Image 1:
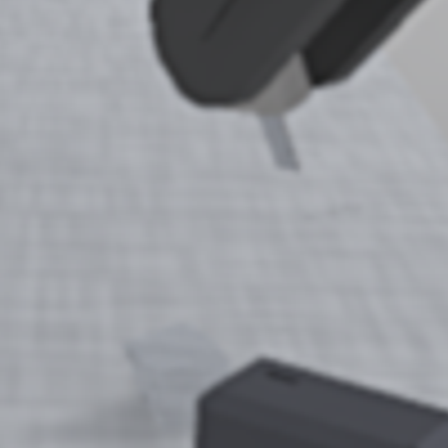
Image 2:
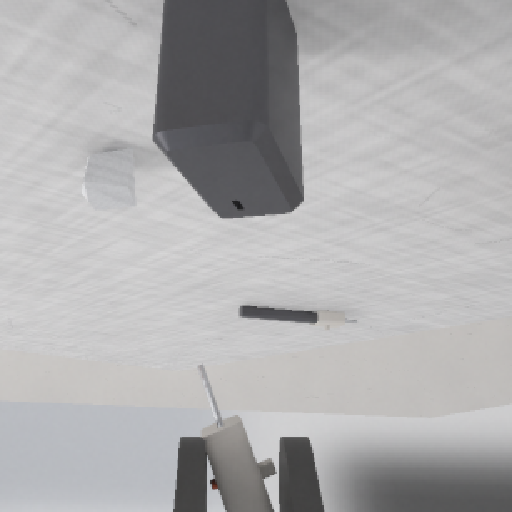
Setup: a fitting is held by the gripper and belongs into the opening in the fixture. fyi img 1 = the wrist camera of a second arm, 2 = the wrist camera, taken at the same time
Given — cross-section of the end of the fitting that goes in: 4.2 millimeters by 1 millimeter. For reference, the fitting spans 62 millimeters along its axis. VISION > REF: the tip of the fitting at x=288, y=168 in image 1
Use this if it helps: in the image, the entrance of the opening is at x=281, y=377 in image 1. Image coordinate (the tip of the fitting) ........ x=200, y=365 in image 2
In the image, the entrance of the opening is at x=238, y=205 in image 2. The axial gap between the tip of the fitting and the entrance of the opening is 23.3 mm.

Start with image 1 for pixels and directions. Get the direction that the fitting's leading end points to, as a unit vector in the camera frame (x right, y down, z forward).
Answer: [0.30, 0.75, 0.59]

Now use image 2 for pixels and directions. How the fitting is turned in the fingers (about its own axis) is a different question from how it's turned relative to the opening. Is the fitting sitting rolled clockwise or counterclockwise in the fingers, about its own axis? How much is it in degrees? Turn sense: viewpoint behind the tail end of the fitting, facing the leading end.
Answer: Hard to tell from this view: probably between 5° clockwise and 24° counterclockwise. A closer look or another angle would help.

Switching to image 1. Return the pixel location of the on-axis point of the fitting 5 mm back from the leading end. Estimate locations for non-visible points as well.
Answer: x=275, y=130

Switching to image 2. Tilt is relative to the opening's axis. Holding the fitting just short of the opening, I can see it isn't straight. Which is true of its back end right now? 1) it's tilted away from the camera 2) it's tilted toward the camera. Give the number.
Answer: 1

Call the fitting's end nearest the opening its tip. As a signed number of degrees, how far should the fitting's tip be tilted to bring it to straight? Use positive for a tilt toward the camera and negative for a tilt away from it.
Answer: -9°

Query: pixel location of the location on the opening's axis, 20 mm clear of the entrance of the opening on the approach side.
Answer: x=237, y=335

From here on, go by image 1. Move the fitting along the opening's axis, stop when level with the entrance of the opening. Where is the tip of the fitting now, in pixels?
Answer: x=276, y=349

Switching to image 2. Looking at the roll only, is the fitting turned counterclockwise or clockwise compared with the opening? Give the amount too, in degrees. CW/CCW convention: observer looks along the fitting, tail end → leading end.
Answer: Hard to tell from this view: probably between 31° clockwise and 2° clockwise. I'd look again from closer, or from another side.

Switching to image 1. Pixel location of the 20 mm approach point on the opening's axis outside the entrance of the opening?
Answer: x=293, y=218

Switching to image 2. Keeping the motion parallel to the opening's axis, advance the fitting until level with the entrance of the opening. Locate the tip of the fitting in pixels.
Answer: x=205, y=219

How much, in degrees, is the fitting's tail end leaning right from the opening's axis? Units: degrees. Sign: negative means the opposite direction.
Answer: 22

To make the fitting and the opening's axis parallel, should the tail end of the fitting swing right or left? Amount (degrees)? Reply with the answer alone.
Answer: left, 22°

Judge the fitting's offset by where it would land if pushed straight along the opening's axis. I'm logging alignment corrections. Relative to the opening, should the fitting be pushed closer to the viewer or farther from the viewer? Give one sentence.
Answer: It should be pushed closer to the viewer.

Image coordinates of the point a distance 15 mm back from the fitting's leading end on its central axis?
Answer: x=235, y=468

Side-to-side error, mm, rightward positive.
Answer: -5.4 mm
